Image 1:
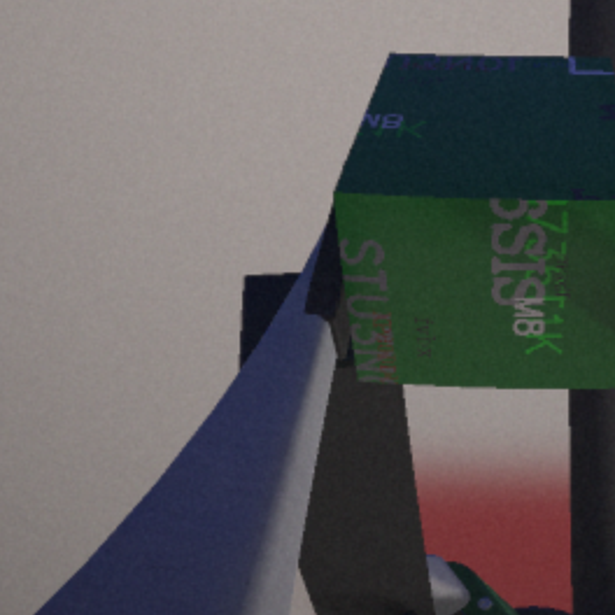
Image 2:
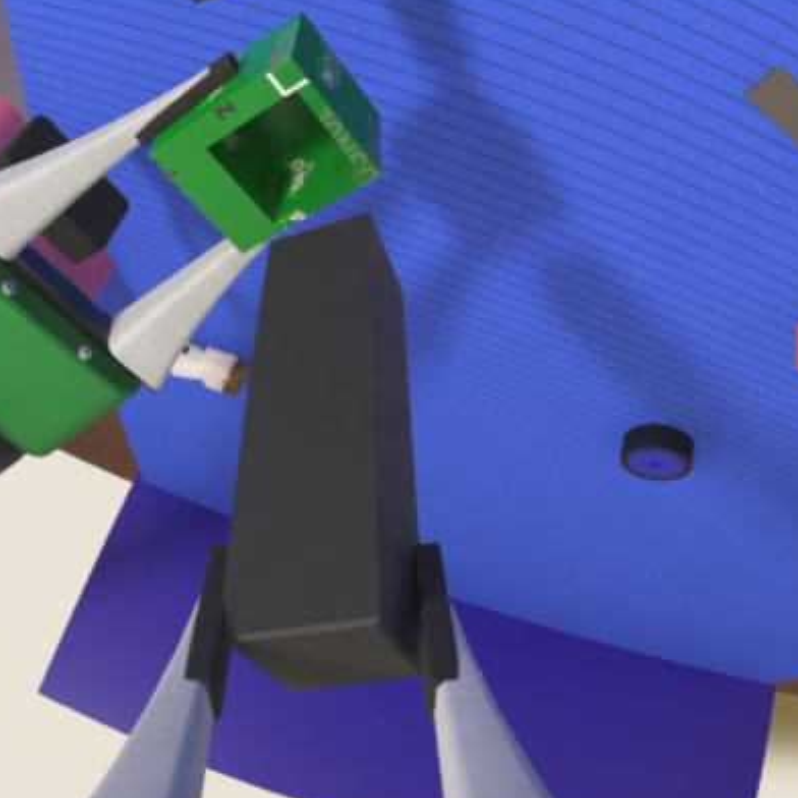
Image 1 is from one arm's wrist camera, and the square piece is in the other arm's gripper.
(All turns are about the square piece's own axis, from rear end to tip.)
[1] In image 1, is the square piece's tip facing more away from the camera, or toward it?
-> toward
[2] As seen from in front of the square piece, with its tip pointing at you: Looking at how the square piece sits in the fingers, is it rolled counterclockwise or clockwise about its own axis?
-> clockwise
